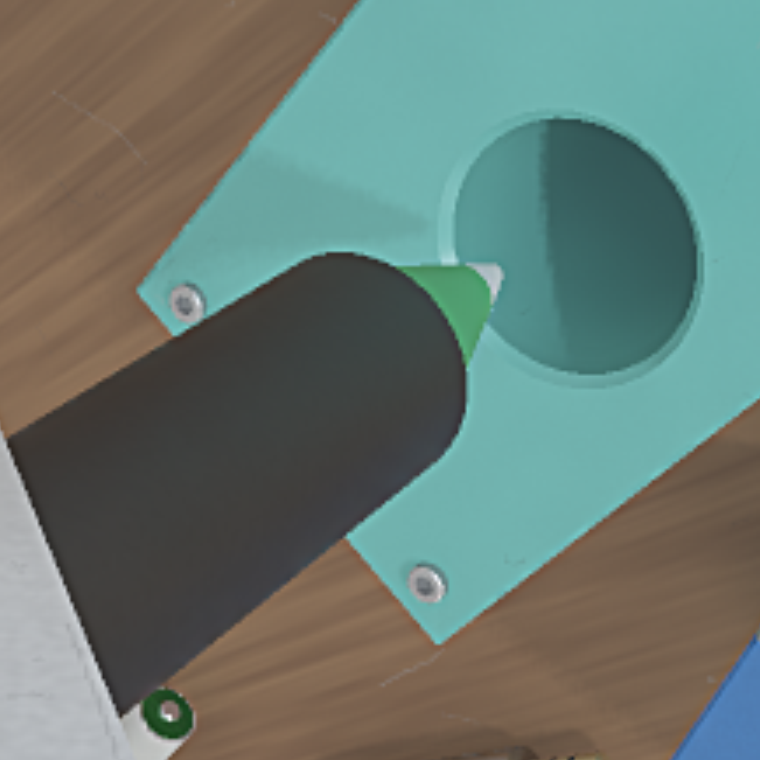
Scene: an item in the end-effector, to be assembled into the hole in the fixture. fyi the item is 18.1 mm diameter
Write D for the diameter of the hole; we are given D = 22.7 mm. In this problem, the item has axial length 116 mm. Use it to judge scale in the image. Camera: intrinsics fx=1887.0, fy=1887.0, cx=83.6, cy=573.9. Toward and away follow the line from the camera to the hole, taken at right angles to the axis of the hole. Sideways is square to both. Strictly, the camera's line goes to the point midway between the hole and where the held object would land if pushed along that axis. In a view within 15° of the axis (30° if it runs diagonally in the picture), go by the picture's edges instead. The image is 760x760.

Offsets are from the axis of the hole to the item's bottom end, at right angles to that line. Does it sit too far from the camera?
Yes.

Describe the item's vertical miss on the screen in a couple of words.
Too far up

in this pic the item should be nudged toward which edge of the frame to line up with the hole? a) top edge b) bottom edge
b

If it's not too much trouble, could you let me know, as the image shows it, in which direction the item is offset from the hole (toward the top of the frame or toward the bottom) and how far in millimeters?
Toward the top of the frame, 1.9 mm

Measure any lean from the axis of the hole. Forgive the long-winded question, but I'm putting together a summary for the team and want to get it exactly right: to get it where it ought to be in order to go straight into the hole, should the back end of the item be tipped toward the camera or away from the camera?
Away

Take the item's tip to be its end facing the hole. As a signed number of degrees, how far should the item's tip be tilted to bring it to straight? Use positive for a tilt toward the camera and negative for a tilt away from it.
+3°

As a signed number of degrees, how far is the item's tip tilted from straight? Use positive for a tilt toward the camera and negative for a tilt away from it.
-3°
